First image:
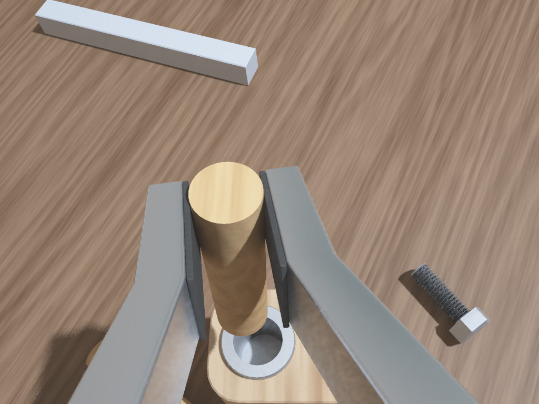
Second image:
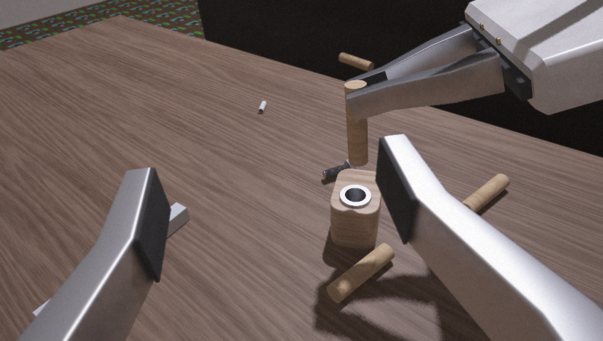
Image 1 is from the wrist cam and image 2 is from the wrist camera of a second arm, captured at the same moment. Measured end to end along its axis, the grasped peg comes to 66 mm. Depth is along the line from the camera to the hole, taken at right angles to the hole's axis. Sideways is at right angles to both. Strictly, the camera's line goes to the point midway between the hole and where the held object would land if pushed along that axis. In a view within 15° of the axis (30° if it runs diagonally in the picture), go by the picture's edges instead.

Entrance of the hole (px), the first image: (257, 340)
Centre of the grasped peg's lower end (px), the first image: (242, 311)
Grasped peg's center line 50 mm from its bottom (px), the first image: (231, 230)
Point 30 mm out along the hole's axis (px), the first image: (249, 315)
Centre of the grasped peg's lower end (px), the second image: (358, 161)
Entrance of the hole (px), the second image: (355, 194)
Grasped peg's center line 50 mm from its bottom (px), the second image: (356, 105)
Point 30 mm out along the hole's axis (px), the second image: (356, 168)
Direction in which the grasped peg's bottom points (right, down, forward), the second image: [0.12, 0.82, 0.56]
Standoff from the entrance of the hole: 39 mm
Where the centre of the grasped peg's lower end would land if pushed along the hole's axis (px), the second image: (356, 195)
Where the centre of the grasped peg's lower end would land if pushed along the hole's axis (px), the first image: (254, 343)
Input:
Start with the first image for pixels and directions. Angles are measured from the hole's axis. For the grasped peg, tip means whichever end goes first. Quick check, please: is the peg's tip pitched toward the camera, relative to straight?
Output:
Yes
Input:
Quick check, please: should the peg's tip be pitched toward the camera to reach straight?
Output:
No
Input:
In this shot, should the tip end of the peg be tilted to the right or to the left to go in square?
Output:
It should be tilted to the right.
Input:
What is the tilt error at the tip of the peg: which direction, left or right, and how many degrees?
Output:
Left, 5°
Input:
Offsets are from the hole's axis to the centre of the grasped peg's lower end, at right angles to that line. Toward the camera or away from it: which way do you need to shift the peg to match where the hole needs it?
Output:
Away
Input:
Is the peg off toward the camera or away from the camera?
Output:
toward the camera
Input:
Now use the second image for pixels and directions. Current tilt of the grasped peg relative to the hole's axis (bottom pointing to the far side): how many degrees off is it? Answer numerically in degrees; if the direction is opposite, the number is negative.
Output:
-4
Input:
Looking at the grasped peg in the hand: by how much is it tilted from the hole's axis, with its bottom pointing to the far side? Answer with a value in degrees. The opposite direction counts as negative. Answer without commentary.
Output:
-4
